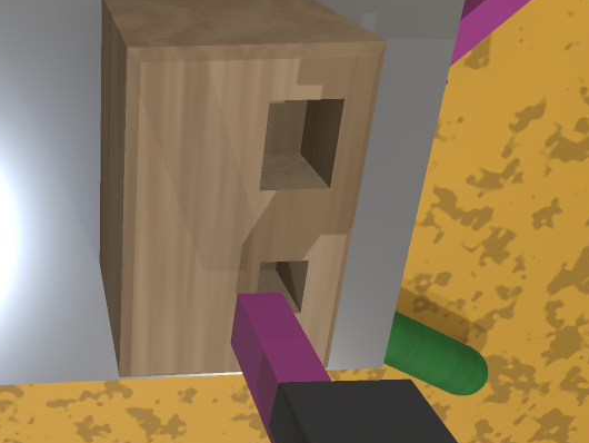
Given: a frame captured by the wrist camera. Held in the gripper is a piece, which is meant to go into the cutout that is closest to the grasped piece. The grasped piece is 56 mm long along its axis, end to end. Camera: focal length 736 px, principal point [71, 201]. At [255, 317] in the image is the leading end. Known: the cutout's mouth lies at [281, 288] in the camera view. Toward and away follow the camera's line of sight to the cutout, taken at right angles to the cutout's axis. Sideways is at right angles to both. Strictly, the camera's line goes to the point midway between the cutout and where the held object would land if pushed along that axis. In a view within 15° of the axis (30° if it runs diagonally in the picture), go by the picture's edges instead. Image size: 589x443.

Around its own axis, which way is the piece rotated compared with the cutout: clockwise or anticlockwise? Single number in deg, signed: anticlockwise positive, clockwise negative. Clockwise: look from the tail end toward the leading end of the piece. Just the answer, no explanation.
-2
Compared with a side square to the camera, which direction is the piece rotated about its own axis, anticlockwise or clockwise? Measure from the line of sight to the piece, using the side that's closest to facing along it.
Clockwise
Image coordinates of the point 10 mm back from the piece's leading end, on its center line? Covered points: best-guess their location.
[273, 354]
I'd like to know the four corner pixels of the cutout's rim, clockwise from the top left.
[260, 262], [308, 260], [300, 313], [254, 315]
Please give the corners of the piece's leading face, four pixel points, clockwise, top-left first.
[236, 292], [281, 291], [273, 341], [230, 342]
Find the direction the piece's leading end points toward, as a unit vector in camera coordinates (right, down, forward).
[-0.06, -0.45, 0.89]
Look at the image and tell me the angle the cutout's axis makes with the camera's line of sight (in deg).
38
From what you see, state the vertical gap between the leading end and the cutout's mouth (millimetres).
7.3
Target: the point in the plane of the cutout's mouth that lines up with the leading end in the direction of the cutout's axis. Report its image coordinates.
[243, 293]
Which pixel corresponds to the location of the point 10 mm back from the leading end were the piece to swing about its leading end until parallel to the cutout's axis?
[273, 354]
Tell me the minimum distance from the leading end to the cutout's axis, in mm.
6.6
